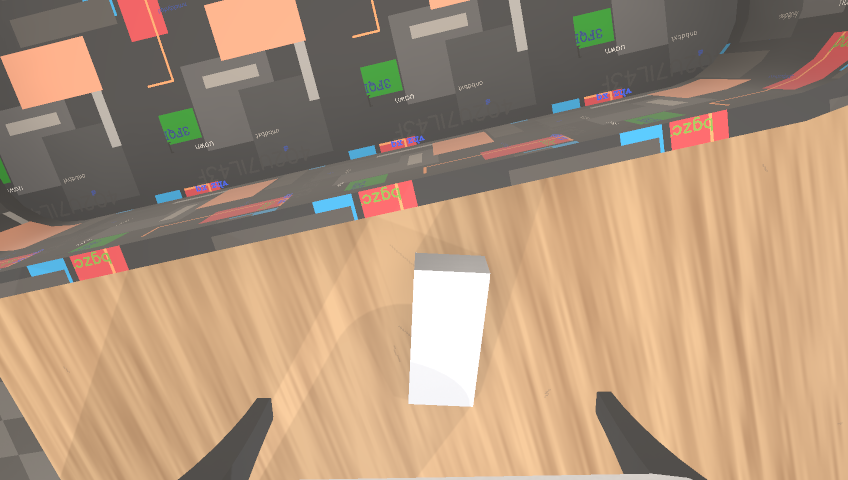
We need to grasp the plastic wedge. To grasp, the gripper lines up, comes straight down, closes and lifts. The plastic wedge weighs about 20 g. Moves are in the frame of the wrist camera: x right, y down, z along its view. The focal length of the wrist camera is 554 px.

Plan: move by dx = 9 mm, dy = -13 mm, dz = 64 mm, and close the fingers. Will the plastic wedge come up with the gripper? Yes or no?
Yes
